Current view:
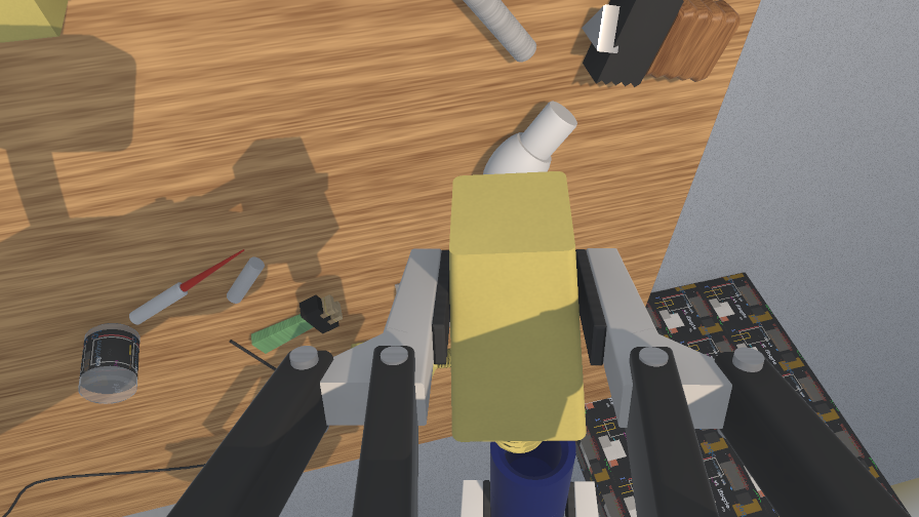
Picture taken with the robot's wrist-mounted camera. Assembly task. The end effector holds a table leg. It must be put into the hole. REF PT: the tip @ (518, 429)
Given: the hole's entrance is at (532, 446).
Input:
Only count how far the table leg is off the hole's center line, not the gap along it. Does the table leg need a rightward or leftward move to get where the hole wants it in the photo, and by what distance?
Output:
Rightward, 4.6 mm
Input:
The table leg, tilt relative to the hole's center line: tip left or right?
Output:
Right
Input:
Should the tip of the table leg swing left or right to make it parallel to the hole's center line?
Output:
Left
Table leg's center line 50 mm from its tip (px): (514, 319)
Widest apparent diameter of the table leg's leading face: 51 px
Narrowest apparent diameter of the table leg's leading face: 45 px
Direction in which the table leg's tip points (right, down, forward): [0.09, 0.70, 0.71]
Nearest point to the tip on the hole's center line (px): (534, 429)
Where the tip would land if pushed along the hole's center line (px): (517, 446)
